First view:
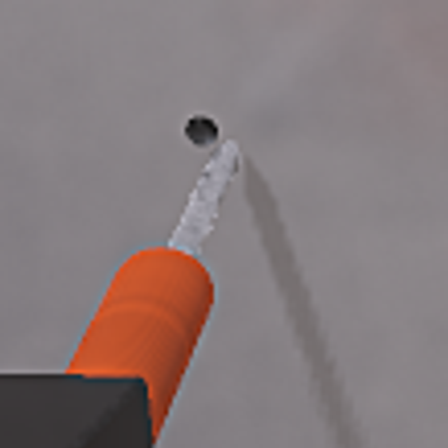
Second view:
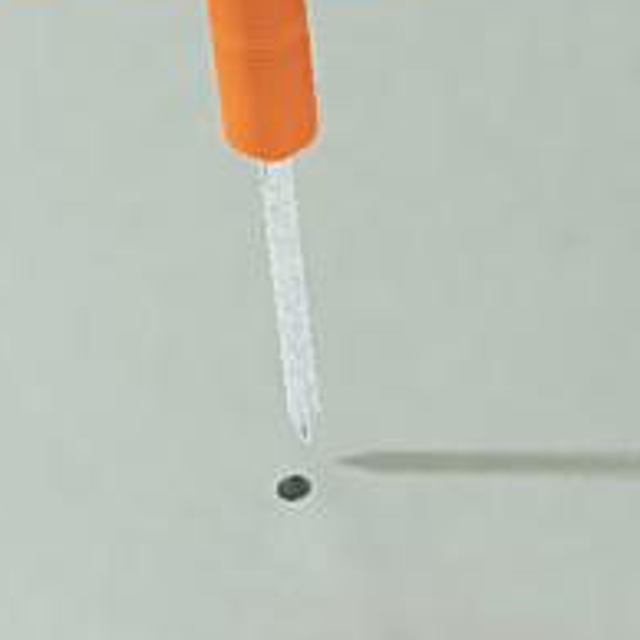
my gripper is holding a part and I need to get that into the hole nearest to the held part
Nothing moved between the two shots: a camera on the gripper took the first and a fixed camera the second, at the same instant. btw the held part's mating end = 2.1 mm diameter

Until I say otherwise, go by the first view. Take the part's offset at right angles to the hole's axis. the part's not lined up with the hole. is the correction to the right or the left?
to the left

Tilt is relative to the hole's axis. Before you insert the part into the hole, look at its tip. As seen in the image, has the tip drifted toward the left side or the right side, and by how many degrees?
The left side, 7 degrees
